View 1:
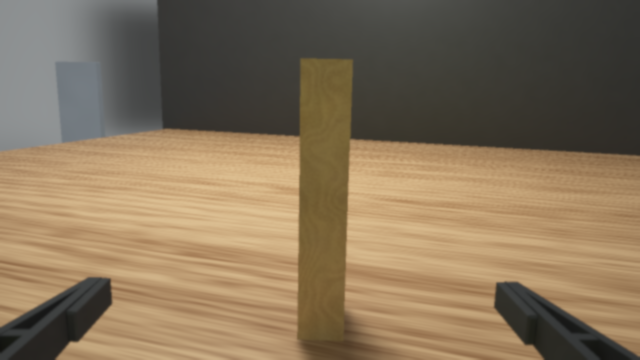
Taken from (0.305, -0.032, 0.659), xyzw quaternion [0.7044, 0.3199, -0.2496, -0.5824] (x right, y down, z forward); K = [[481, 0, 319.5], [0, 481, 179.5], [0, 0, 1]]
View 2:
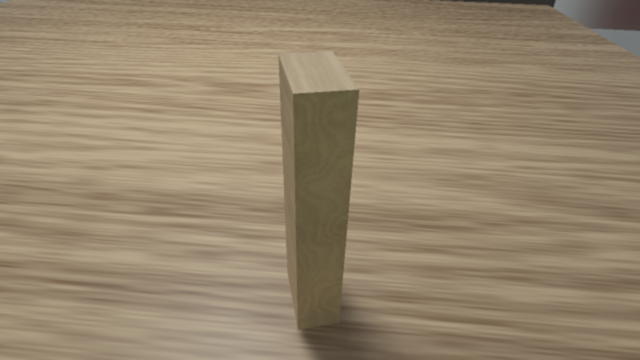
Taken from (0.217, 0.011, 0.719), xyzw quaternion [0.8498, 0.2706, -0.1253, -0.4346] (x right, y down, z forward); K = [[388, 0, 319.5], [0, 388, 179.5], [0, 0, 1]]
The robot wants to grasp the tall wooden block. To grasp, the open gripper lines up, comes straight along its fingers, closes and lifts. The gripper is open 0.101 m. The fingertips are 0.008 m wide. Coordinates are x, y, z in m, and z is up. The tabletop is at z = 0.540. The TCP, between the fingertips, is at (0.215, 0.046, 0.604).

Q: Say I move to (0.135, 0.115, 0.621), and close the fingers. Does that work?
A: Yes

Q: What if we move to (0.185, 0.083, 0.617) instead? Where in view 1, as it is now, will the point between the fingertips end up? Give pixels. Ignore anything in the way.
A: (329, 204)

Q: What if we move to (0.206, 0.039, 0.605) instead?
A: (262, 287)

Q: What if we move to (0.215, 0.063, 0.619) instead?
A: (351, 228)

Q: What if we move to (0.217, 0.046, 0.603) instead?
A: (308, 300)

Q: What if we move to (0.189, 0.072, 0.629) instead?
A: (314, 175)
